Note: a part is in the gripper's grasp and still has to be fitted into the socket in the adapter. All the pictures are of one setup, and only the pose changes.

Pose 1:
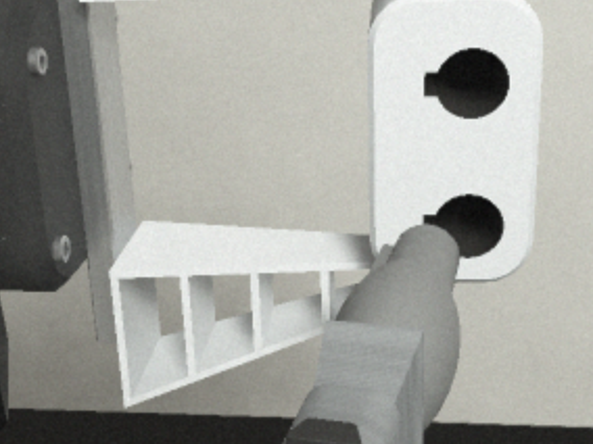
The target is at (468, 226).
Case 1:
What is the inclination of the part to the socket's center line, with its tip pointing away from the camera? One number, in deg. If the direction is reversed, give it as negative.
6
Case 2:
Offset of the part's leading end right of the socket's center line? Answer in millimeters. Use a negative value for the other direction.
-7.3
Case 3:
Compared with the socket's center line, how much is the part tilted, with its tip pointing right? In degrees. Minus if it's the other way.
8
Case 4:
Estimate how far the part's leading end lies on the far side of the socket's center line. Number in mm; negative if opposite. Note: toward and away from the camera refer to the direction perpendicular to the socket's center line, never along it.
-1.7
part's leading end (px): (426, 254)
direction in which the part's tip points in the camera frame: [0.30, -0.24, 0.93]

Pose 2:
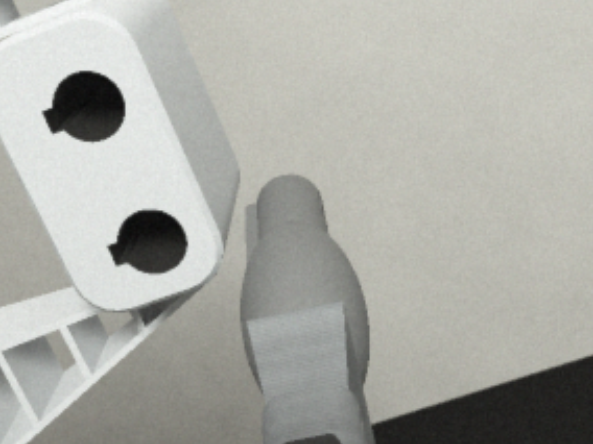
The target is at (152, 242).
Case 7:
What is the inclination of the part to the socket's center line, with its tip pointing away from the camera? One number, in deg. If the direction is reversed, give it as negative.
-1
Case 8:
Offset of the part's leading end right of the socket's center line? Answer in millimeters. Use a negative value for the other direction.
20.0
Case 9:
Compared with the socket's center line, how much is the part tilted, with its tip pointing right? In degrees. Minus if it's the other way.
-5
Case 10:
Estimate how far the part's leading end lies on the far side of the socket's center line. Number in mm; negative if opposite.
-13.9
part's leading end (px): (289, 203)
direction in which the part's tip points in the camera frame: [-0.01, -0.36, 0.93]

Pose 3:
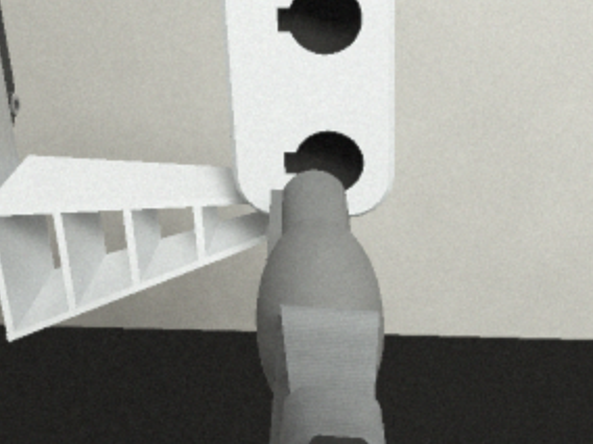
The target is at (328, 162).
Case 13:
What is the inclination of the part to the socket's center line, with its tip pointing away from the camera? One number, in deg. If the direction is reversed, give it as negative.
3
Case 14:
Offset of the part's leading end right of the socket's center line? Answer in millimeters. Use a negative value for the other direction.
-1.6
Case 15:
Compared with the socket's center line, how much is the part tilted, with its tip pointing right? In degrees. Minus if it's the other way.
-5
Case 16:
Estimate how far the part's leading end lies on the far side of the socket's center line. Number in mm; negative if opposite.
1.4
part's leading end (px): (313, 199)
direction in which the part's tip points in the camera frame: [0.05, -0.37, 0.93]

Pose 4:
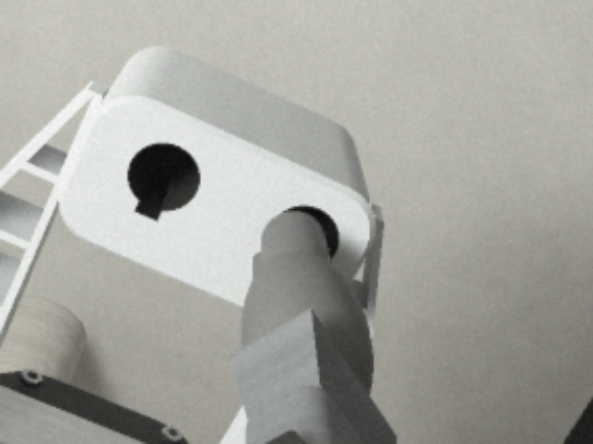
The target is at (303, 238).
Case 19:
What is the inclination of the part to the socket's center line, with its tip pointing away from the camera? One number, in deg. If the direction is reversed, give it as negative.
3
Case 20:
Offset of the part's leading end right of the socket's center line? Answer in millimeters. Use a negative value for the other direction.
-1.7
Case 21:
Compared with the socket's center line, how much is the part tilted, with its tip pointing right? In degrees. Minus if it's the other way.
-2
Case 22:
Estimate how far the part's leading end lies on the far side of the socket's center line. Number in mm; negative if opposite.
-1.0
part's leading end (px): (293, 240)
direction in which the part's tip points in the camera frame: [0.00, -0.27, 0.96]

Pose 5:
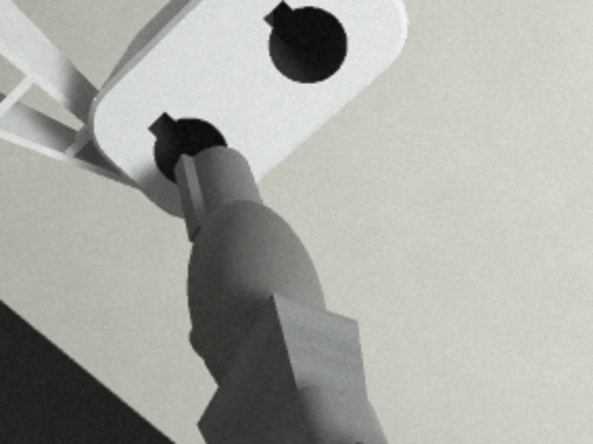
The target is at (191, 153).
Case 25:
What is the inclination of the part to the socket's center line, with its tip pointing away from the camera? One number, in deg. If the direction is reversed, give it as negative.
-1
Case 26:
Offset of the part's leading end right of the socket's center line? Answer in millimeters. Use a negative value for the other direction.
4.8
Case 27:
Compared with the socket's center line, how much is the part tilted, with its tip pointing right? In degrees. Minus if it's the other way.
-12
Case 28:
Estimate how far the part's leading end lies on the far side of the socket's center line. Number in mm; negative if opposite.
1.9
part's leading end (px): (217, 175)
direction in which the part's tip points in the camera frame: [-0.16, -0.43, 0.89]

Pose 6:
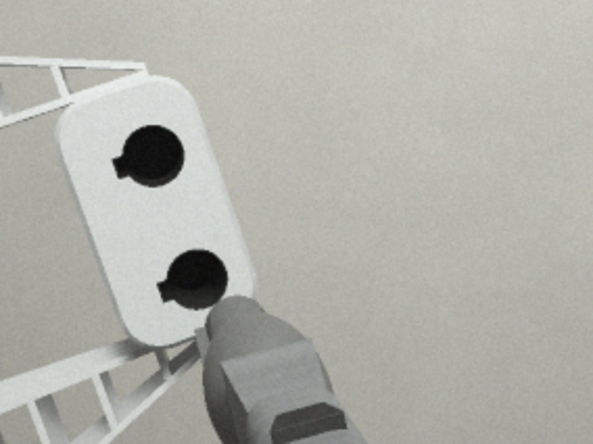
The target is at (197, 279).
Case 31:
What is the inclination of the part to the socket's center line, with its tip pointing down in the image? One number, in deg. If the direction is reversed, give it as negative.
0
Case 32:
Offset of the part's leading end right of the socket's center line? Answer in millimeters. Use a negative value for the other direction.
4.6
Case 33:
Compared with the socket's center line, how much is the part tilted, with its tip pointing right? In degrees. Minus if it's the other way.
0
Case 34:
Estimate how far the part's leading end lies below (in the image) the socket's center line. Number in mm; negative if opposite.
2.9
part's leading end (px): (236, 326)
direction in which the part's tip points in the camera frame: [-0.12, -0.06, 0.99]

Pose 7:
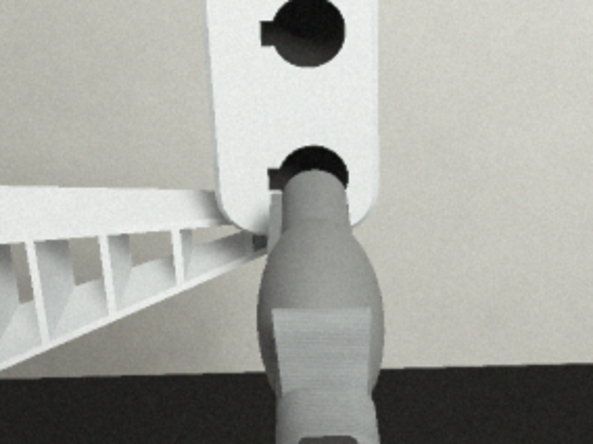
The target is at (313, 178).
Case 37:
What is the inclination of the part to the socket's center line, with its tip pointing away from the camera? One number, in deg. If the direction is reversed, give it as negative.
0
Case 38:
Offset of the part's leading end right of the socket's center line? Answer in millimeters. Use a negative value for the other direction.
0.0
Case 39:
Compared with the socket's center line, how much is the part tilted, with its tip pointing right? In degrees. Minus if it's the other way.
0
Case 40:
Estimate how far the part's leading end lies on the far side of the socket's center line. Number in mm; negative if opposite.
0.0
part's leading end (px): (314, 199)
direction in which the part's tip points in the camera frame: [0.05, -0.37, 0.93]

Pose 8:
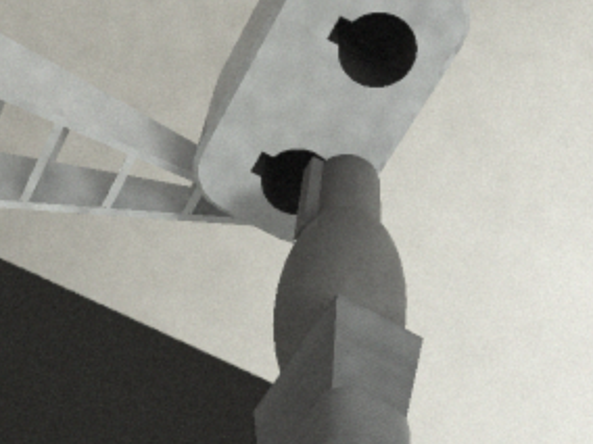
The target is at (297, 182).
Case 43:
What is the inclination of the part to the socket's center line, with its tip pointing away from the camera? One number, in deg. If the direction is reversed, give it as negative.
0
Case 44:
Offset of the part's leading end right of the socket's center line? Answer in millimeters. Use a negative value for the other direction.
7.7
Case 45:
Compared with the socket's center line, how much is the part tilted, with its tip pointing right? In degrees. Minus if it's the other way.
3
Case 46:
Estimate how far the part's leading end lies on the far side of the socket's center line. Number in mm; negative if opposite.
-0.9
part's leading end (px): (346, 182)
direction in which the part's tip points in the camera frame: [0.12, -0.41, 0.90]
